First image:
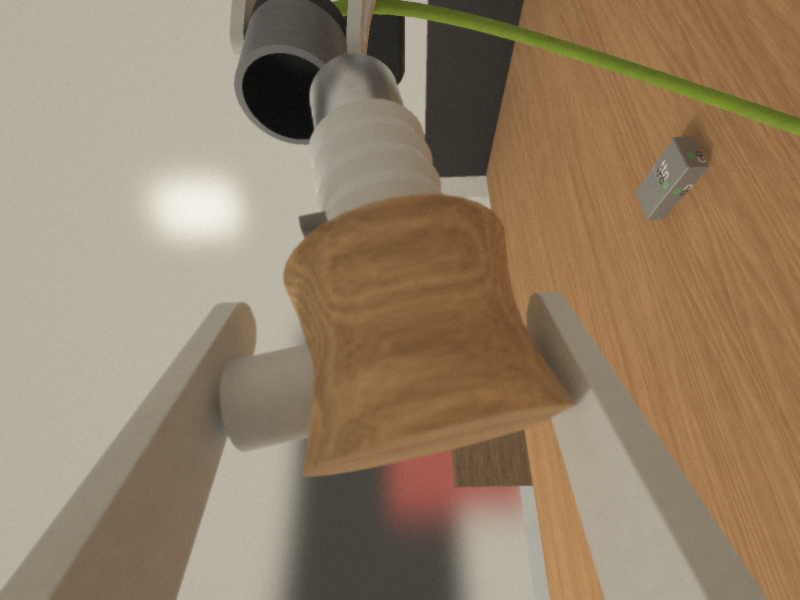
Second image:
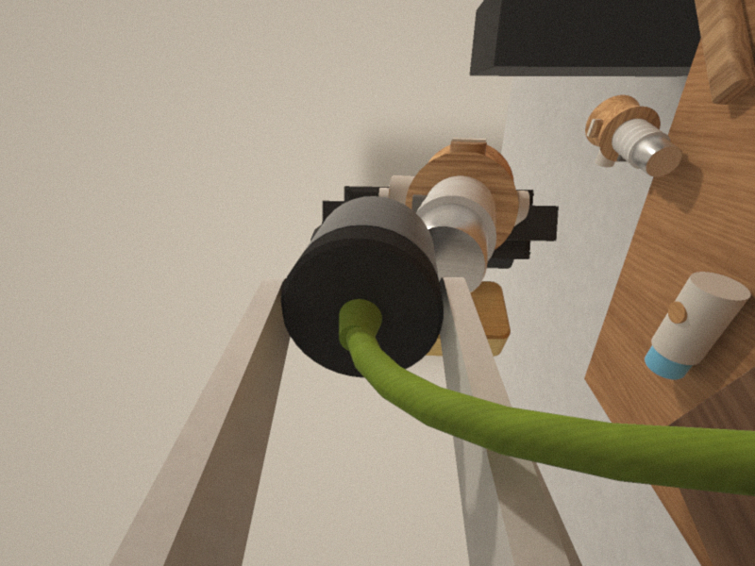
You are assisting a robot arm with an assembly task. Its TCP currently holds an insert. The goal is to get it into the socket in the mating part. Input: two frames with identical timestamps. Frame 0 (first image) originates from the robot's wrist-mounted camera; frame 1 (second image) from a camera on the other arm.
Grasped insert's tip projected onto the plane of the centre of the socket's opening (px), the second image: (444, 273)
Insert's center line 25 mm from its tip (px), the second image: (452, 231)

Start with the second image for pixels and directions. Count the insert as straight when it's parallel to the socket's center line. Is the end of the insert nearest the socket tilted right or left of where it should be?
left

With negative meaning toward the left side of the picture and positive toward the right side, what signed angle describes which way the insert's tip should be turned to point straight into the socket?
+11°

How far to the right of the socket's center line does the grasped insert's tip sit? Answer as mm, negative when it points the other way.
+16

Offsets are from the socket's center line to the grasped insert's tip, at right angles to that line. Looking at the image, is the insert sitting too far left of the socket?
No
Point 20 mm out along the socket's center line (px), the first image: (283, 158)
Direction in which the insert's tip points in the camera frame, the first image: [-0.22, -0.88, 0.43]

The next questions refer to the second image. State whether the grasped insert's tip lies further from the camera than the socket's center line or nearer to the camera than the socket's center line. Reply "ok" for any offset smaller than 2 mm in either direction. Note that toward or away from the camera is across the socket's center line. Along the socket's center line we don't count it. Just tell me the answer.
Further
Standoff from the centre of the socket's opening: 5 mm
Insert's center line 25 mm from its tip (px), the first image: (373, 173)
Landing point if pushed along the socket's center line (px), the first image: (354, 82)
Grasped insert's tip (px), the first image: (354, 96)
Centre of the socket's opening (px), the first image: (292, 101)
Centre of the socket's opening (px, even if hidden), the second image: (374, 255)
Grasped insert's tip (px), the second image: (443, 265)
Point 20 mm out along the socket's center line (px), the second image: (380, 227)

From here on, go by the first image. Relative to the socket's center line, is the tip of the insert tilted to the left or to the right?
Left

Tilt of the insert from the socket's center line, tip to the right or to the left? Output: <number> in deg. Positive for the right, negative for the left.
-11
